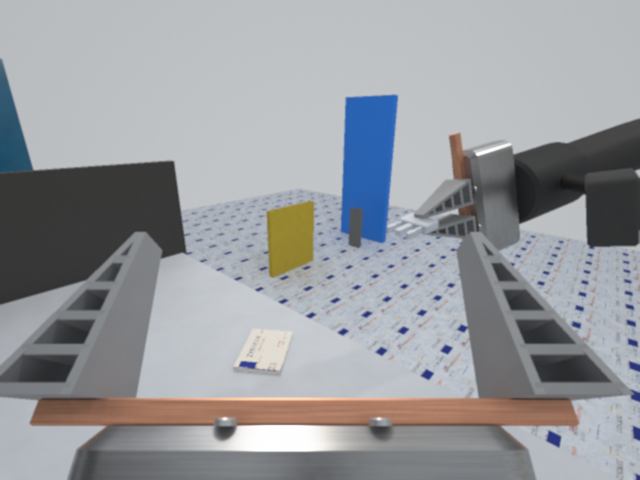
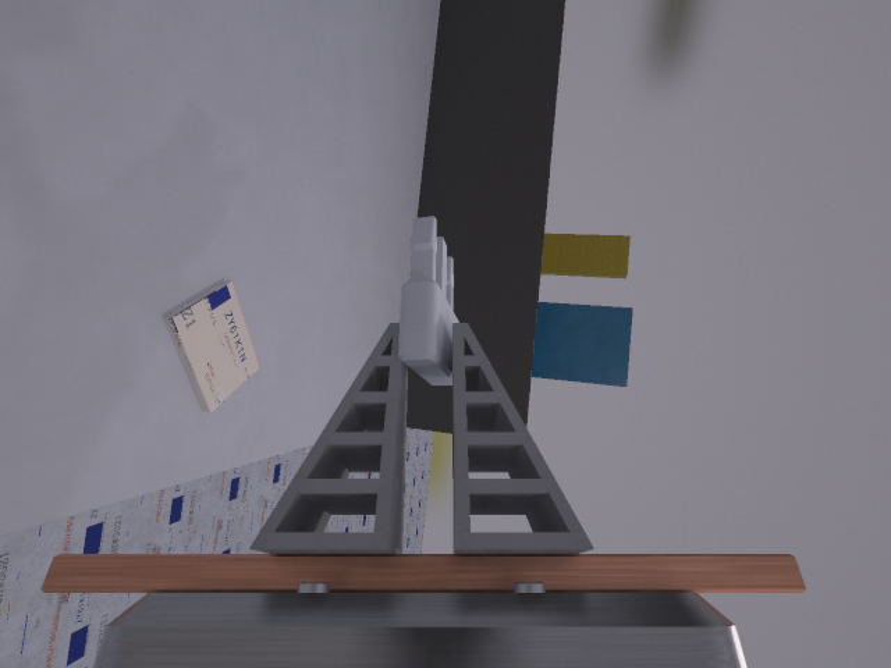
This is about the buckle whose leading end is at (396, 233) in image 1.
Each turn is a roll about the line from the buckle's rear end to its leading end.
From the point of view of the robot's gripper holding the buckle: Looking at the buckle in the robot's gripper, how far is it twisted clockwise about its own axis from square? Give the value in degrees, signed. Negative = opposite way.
-12
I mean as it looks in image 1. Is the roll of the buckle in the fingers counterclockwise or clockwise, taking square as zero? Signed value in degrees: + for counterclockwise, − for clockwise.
-12
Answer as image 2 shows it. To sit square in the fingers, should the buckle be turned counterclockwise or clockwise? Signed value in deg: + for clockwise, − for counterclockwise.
12
